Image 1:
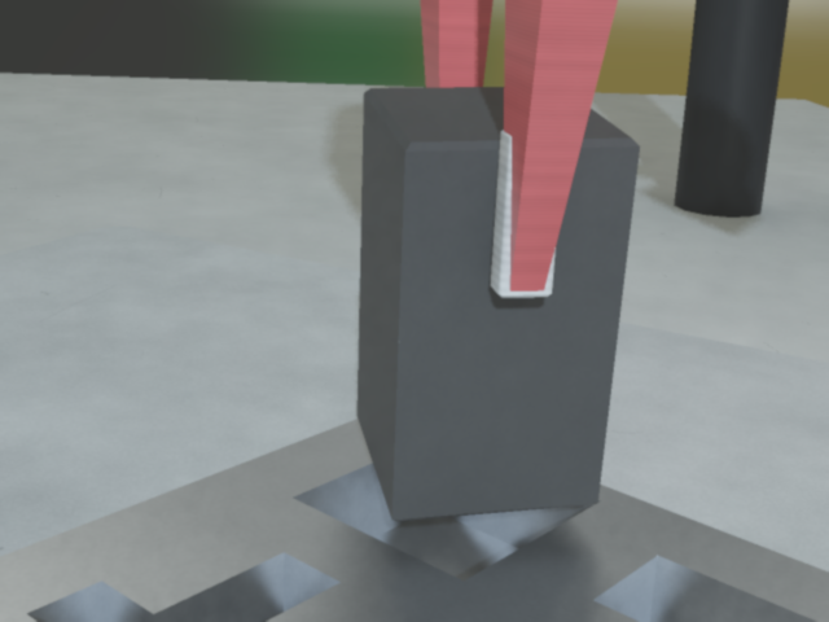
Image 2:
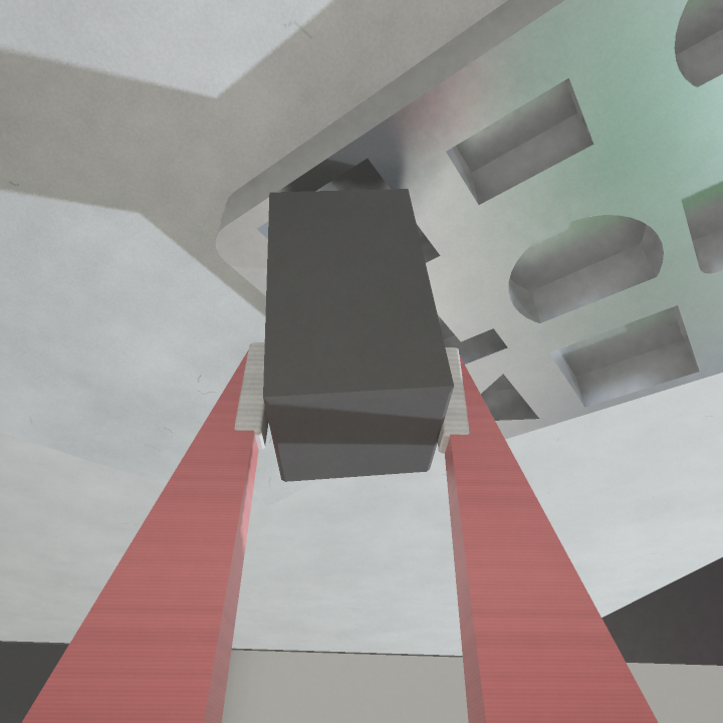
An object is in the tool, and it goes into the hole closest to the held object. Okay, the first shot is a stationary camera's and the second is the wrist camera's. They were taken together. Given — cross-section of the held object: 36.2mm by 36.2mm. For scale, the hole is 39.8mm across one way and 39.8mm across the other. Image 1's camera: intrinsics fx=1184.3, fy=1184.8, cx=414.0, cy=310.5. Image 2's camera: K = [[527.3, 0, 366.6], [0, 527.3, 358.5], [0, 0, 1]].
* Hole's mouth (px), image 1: [447, 499]
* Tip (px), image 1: [470, 461]
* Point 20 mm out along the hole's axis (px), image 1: [454, 396]
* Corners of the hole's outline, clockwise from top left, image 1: [292, 497], [435, 435], [600, 501], [463, 581]
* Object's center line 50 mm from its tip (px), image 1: [487, 201]
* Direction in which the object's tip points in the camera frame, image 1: [-0.04, 0.92, 0.40]
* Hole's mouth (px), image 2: [350, 242]
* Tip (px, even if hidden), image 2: [339, 242]
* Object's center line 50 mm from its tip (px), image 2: [353, 384]
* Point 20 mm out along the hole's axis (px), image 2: [349, 288]
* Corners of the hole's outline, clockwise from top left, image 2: [256, 228], [367, 158], [440, 255], [338, 307]
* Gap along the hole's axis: 5.8 mm
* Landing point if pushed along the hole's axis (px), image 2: [340, 229]
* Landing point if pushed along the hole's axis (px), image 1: [468, 490]

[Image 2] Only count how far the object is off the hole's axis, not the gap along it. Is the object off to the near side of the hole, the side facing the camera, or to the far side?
near

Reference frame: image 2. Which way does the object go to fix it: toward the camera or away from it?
Away from the camera, 4.5 mm.

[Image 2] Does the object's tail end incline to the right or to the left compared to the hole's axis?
Right

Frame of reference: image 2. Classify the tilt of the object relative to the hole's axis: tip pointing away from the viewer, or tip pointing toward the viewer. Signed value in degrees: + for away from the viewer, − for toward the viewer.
-1

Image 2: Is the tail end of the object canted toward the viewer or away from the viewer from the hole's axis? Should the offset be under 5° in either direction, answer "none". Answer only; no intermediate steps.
none

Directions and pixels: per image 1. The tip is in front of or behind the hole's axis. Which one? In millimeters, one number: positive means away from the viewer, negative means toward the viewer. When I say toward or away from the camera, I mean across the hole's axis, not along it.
4.3
